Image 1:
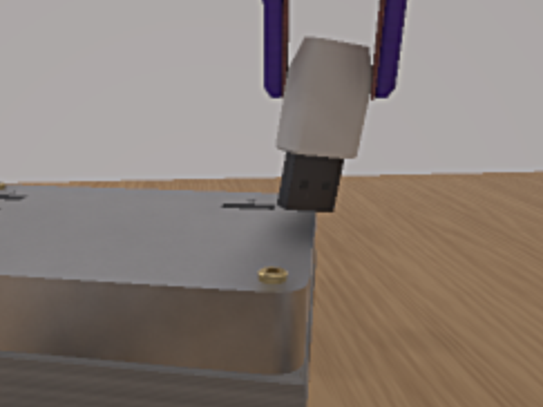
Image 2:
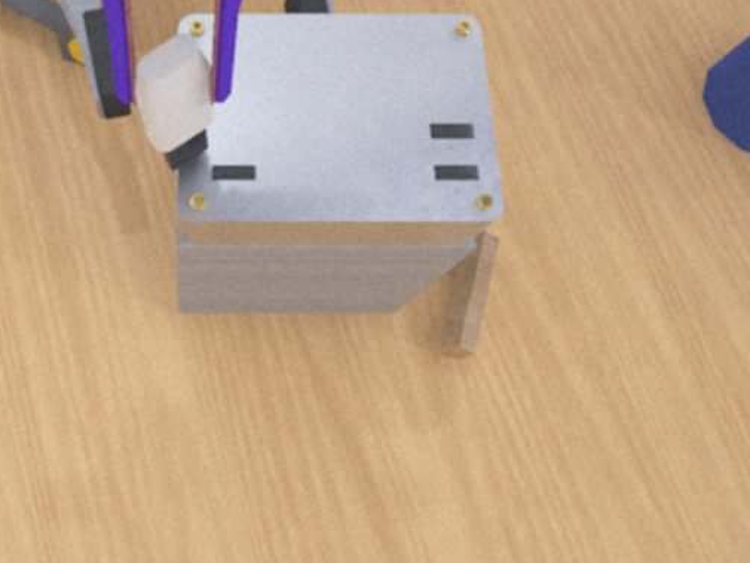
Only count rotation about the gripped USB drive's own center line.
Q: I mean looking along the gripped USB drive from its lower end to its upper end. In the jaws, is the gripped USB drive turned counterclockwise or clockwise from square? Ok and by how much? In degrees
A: Clockwise, 31 degrees
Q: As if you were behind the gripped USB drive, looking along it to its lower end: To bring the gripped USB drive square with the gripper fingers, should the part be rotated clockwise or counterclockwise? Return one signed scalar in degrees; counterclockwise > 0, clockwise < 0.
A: -31
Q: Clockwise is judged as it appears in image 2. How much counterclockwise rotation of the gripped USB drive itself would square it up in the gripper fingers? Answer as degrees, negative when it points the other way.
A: -31
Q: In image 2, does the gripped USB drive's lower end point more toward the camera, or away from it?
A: Away
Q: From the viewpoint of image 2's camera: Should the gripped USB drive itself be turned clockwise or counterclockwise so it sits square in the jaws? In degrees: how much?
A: Clockwise, 31 degrees
